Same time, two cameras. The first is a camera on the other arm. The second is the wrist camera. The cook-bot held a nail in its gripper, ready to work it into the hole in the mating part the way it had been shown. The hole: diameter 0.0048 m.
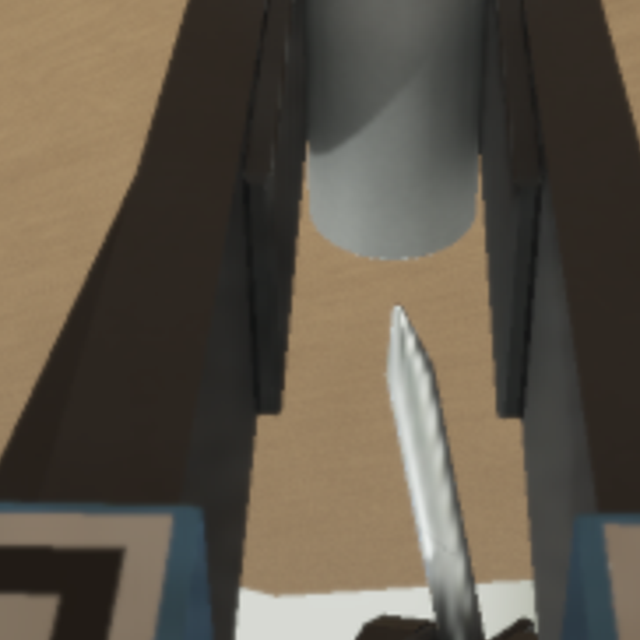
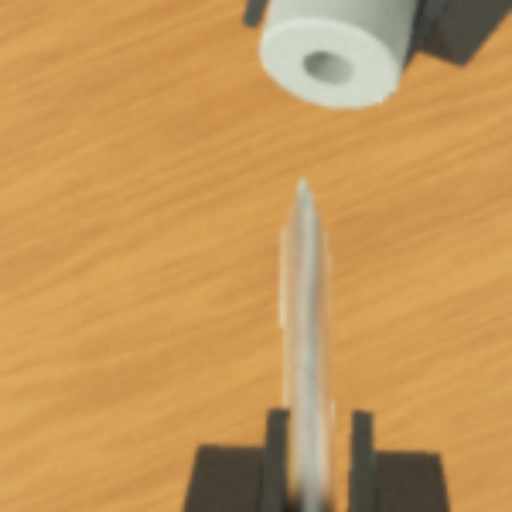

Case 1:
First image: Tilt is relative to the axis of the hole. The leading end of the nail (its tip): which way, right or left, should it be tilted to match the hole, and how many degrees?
Right, 10°
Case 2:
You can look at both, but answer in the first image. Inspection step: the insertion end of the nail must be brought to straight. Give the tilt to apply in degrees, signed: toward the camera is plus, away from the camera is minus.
13°
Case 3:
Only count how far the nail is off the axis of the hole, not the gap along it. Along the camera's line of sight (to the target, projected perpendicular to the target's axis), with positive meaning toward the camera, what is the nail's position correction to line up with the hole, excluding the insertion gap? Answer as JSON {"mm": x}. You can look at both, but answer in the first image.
{"mm": 1.4}
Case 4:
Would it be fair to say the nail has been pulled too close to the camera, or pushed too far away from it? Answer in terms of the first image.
pushed
